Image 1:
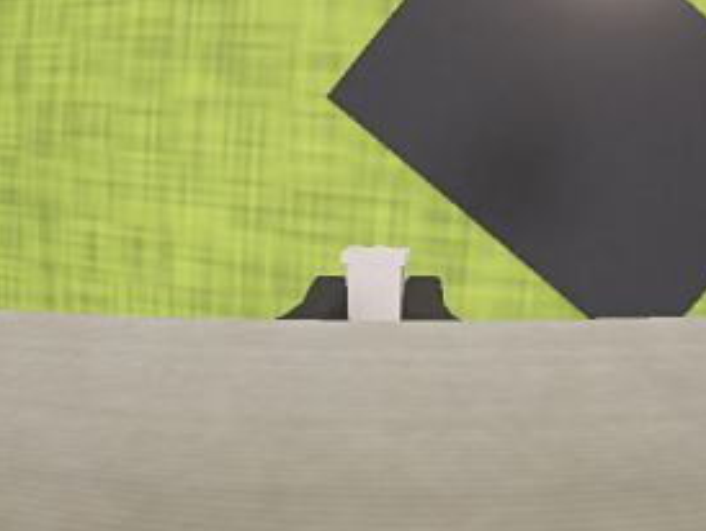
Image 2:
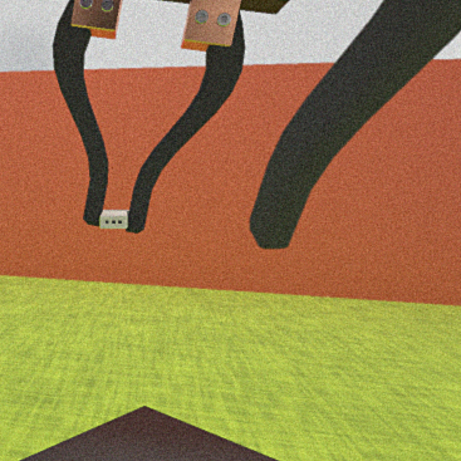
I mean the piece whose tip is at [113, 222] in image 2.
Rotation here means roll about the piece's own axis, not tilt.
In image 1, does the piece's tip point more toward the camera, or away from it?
Away
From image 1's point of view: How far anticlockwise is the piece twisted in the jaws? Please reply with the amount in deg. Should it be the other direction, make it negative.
-11
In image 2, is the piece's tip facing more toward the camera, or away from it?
Toward
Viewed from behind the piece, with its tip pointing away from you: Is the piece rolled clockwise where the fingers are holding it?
Yes
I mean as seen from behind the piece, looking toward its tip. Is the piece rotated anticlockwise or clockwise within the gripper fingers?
Clockwise
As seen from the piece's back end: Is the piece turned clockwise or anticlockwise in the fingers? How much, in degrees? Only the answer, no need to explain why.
Clockwise, 11°
